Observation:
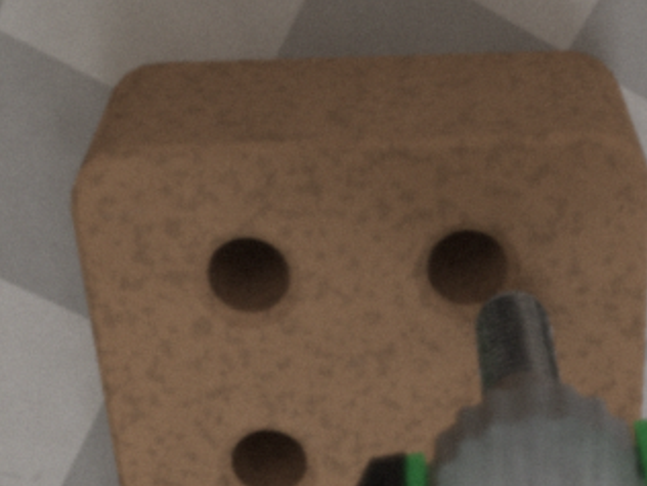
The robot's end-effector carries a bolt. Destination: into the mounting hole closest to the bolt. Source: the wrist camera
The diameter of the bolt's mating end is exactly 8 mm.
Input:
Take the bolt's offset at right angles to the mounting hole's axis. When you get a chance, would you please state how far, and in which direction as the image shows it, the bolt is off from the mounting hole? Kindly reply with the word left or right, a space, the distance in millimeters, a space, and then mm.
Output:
right 3.9 mm
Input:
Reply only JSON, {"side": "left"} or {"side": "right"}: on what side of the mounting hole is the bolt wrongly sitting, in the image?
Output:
{"side": "right"}
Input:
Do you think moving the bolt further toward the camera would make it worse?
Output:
No
